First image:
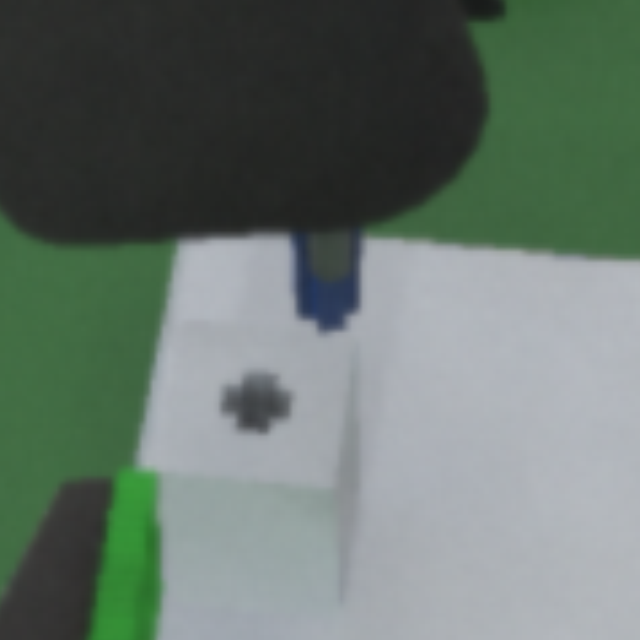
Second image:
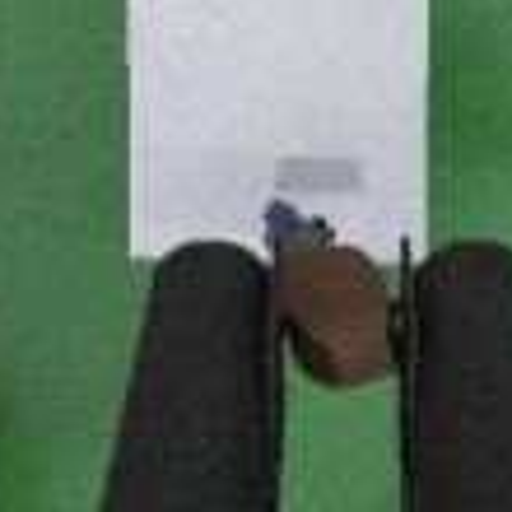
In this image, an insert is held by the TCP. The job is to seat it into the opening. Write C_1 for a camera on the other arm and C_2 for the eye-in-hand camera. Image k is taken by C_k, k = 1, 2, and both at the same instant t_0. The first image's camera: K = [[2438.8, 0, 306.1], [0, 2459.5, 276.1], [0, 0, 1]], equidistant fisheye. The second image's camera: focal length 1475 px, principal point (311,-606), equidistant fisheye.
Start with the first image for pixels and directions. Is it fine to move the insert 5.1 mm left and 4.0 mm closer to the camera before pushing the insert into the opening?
Not yet. Swing the insert's rear end 10° farther from the camera, pivoting on its tip. Twist it 15° clockwise, as seen from its rear end. Then make that move, and slide it straight in.
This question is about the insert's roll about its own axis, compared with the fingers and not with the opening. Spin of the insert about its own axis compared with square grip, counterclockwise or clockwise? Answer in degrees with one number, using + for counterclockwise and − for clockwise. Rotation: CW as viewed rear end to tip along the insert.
15
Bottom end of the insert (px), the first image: (327,304)
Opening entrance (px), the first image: (256,401)
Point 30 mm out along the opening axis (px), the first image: (228,116)
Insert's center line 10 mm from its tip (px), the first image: (326,237)
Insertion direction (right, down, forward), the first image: [0.04, 0.56, 0.83]
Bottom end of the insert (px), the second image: (278,213)
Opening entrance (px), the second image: (318,233)
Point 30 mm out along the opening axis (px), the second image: (313,307)
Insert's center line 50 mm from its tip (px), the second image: (345,329)
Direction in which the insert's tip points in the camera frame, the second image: [-0.15, 0.30, 0.94]
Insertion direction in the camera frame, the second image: [0.02, 0.27, 0.96]
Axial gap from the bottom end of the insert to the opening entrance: 4.7 mm
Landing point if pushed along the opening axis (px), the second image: (280,203)
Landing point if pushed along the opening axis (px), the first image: (329,344)
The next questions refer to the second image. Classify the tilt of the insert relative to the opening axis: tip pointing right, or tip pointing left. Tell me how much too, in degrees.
Left, 9°
